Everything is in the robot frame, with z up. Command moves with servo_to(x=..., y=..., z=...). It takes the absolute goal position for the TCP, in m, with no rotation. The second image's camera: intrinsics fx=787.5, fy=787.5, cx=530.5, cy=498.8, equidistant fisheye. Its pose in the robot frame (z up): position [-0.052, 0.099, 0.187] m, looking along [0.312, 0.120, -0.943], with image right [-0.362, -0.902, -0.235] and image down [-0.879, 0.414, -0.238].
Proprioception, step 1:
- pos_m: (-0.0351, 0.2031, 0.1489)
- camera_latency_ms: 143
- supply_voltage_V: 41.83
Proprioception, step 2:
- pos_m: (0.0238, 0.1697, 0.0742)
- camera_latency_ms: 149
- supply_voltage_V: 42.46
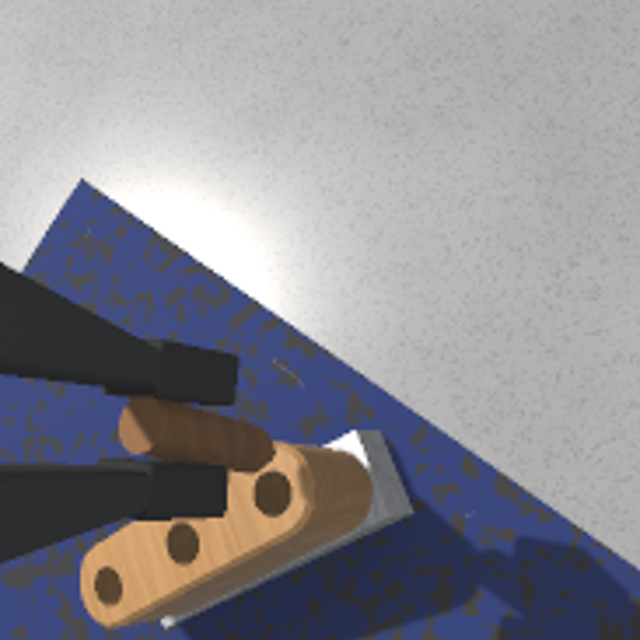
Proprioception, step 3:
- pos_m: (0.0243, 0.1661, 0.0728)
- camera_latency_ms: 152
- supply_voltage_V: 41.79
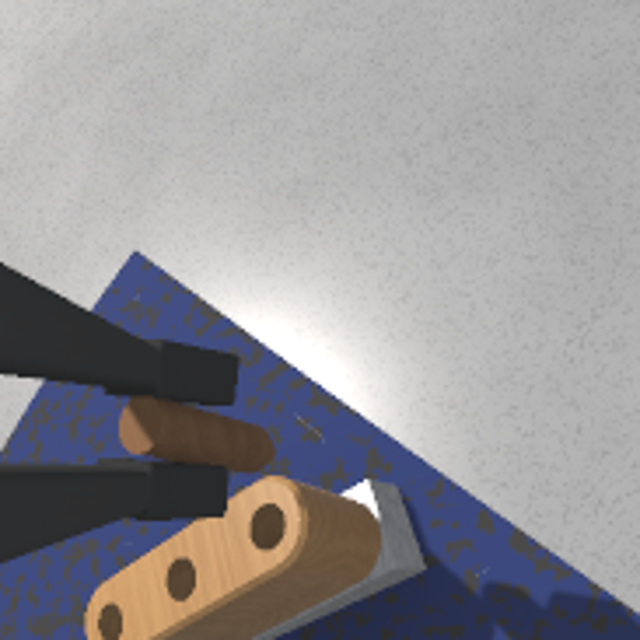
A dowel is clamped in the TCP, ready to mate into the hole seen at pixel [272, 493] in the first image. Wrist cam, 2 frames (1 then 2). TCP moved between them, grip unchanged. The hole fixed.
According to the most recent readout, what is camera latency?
152 ms
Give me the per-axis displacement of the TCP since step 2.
(0.0005, -0.0036, -0.0014)
